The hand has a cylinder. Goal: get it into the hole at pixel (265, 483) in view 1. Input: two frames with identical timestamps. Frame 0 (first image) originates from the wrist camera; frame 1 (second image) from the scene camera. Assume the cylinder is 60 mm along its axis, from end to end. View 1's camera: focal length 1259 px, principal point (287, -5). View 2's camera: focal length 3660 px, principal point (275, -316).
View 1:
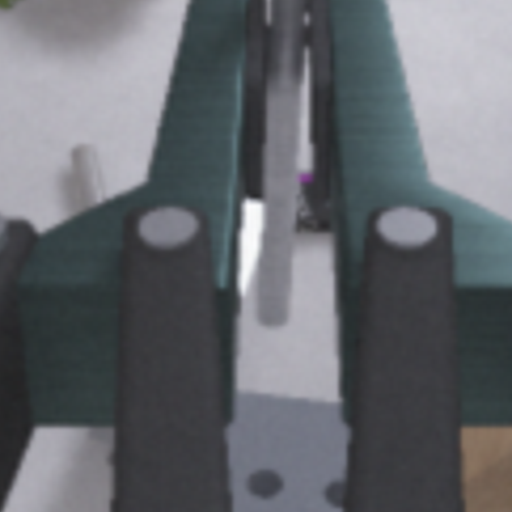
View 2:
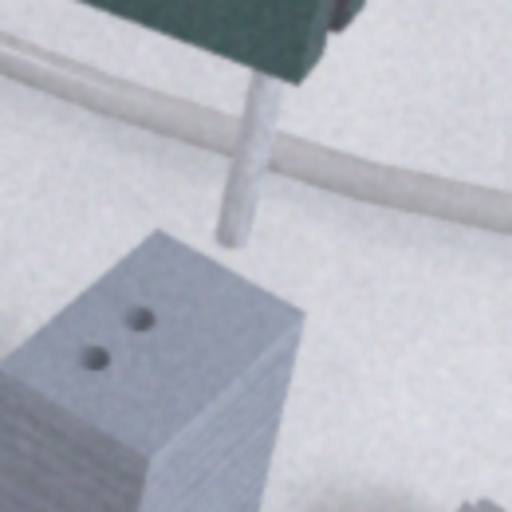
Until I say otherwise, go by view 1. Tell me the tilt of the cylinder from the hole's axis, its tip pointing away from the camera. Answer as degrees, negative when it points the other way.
-1
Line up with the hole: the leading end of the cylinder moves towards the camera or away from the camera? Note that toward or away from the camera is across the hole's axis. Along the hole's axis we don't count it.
towards
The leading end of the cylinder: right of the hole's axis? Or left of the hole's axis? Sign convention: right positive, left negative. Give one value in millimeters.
+1
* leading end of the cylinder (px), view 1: (272, 316)
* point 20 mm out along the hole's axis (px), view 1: (267, 370)
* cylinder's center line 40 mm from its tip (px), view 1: (286, 53)
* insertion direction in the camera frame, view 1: [-0.02, 0.89, 0.45]
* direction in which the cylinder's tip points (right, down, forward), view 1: [-0.05, 0.90, 0.44]
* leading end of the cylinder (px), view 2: (231, 238)
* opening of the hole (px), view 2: (137, 318)
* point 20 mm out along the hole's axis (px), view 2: (162, 201)
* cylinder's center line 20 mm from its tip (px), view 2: (259, 119)
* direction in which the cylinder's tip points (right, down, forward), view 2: [-0.18, 0.82, 0.54]
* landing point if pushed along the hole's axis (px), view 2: (205, 352)
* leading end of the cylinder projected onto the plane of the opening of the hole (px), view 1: (270, 424)
